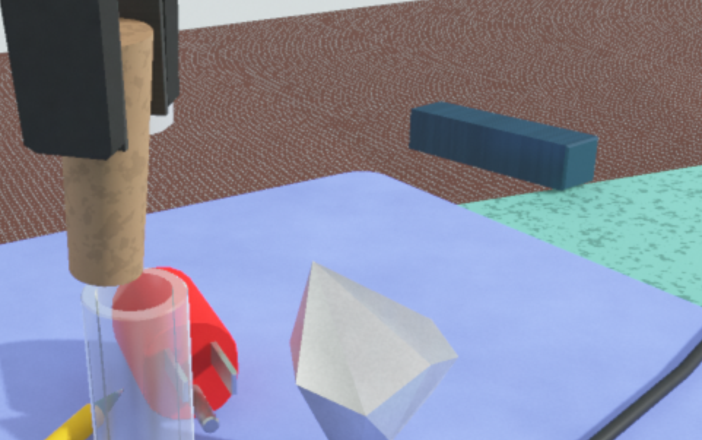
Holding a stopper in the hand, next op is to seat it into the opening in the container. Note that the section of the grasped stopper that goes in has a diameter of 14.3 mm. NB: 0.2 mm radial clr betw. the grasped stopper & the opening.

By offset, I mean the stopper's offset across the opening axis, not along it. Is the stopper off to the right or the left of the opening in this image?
The left
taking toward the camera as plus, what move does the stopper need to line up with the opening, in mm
-8.7 mm
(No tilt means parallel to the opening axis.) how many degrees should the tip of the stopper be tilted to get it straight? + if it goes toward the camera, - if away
+2°
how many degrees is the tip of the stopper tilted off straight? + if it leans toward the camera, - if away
-2°
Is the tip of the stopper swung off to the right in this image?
No.
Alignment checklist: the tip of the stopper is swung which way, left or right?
left
